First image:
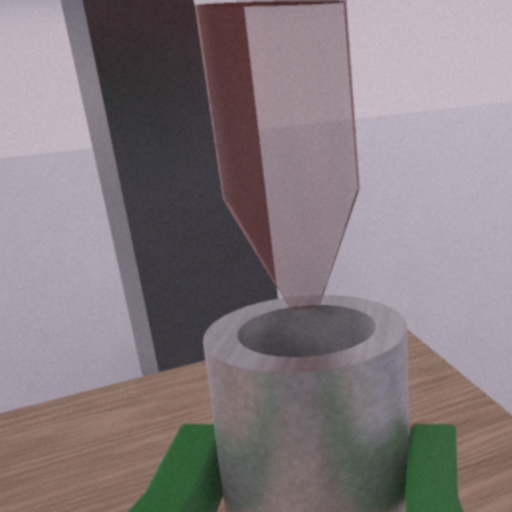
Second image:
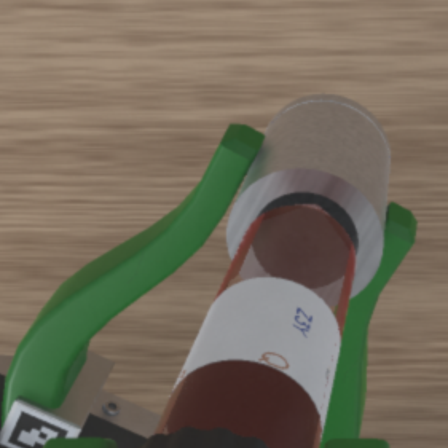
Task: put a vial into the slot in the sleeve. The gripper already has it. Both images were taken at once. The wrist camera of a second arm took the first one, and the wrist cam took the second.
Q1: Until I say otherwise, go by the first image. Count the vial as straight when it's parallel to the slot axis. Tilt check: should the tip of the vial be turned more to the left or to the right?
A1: left
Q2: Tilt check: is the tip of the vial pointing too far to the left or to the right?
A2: right
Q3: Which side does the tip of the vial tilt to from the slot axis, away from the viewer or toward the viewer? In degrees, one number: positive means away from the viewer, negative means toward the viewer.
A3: 1
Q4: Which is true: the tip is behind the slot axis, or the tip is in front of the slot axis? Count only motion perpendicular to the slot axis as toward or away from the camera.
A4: behind
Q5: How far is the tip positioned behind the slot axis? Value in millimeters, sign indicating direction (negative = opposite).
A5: 7
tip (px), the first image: (304,304)
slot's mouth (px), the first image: (307,328)
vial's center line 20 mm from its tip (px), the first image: (291,182)
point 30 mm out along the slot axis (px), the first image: (293,131)
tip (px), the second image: (312,216)
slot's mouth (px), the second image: (304,241)
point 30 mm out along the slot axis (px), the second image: (286,317)
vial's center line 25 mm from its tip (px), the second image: (292,276)
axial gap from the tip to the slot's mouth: 2 mm
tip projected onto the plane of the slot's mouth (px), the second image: (312,212)
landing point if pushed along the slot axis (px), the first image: (305,313)
